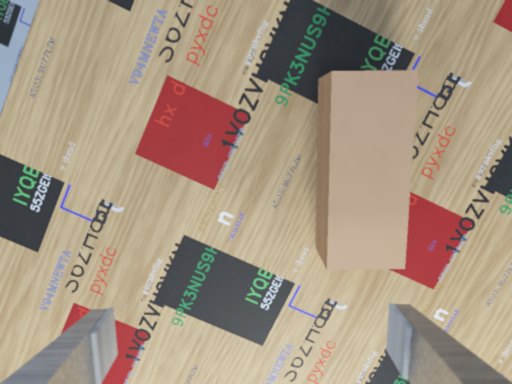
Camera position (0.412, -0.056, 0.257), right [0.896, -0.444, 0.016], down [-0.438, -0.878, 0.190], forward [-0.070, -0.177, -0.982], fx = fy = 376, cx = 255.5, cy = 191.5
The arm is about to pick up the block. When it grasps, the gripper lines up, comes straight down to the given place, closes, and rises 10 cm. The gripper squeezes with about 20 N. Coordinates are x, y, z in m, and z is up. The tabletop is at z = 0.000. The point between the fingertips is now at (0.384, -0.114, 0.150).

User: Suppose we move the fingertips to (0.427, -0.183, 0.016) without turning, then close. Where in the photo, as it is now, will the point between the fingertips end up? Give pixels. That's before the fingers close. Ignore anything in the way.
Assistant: (352, 277)

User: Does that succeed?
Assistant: No.

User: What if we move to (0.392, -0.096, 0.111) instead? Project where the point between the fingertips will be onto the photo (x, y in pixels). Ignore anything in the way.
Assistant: (249, 230)

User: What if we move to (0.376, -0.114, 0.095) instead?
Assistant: (235, 270)
